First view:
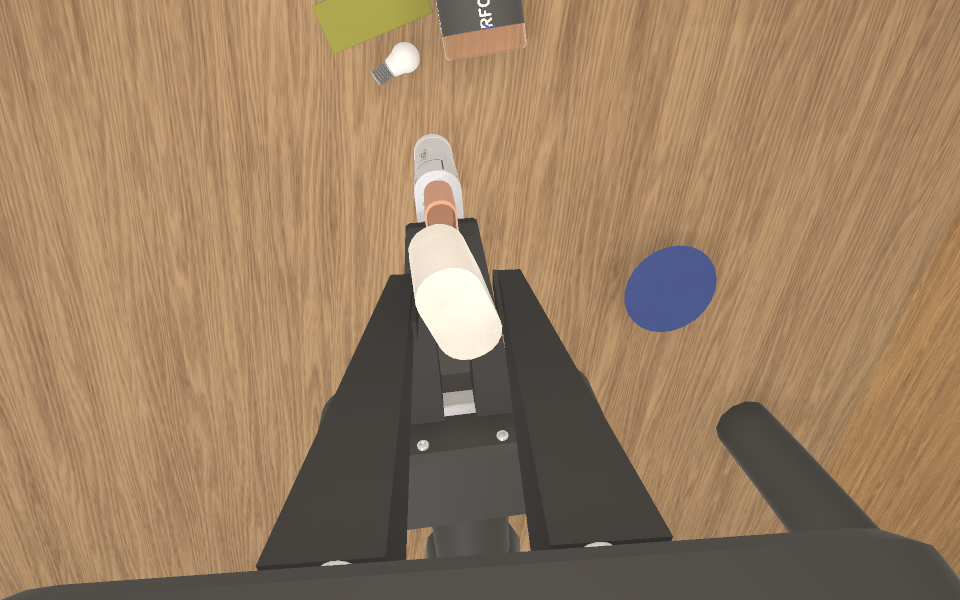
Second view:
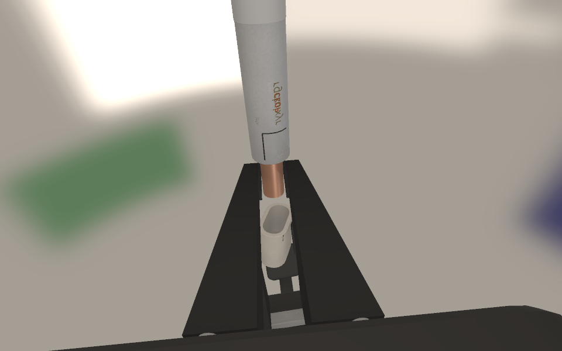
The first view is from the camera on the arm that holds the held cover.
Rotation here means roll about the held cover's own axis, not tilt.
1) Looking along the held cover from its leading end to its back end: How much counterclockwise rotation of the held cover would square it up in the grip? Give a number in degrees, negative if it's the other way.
+22.9
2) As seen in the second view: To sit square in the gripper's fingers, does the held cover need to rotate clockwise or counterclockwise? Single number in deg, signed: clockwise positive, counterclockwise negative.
-22.9
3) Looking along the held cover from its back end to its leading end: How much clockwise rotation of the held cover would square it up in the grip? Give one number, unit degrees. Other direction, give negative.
+22.9
